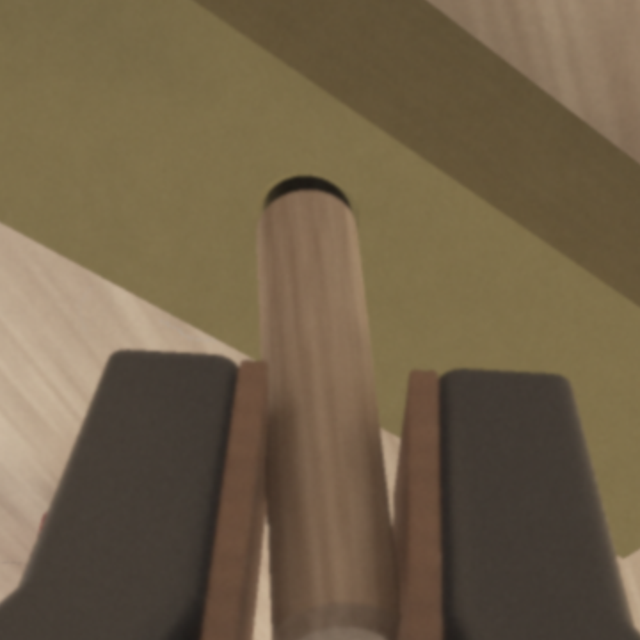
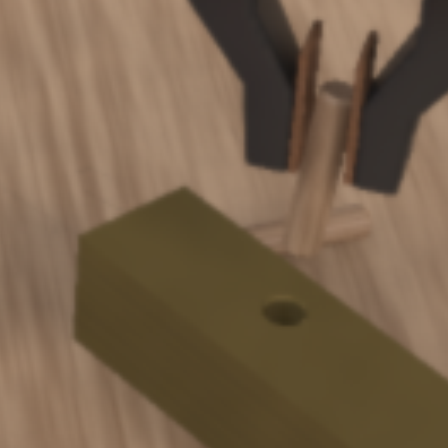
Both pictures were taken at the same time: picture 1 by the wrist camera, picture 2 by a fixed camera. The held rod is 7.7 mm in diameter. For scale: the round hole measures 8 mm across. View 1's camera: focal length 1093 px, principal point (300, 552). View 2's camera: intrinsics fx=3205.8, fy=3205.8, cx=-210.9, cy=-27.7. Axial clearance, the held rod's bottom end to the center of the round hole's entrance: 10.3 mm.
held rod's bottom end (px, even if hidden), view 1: (305, 225)
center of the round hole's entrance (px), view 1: (306, 218)
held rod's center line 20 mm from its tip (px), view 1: (320, 413)
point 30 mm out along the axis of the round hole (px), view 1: (280, 477)
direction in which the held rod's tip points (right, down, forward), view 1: [-0.05, -0.81, 0.59]
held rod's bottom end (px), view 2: (300, 247)
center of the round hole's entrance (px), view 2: (285, 310)
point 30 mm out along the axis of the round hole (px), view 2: (297, 186)
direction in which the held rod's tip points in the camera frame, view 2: [-0.10, 0.81, 0.58]
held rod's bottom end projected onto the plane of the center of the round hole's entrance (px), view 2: (295, 289)
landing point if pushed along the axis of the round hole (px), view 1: (313, 148)
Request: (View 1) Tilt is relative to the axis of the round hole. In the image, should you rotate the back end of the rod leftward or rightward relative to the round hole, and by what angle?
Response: Leftward, 6°
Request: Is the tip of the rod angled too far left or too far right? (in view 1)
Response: Too far left
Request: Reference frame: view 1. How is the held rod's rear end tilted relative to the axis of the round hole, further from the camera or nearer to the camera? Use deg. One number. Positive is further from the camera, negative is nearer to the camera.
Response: 0
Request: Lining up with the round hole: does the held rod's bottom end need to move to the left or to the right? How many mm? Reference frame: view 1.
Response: 0.0 mm
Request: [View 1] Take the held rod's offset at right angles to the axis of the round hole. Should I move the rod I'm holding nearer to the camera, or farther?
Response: I should move it farther.
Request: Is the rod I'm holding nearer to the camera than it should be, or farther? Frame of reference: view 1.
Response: It's nearer than it should be.
